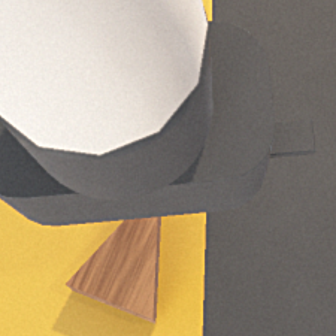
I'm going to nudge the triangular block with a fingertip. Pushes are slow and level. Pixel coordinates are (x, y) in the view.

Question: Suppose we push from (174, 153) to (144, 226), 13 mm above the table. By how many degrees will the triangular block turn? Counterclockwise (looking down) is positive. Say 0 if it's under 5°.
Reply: 0
